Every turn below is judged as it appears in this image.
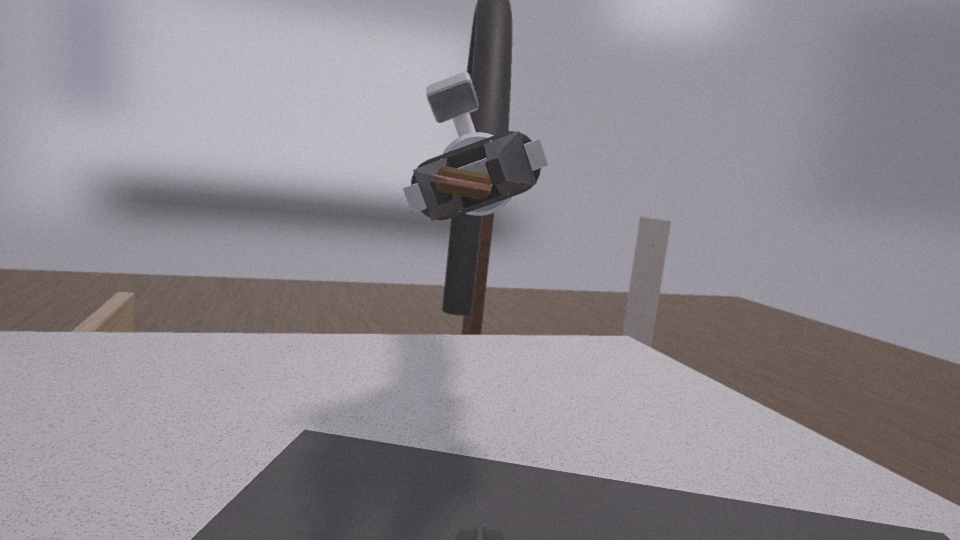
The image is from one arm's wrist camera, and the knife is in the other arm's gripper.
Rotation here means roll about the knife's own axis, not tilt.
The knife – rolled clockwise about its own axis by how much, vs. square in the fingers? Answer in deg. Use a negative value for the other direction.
29.6

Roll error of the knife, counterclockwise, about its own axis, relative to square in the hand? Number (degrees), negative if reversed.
-29.6
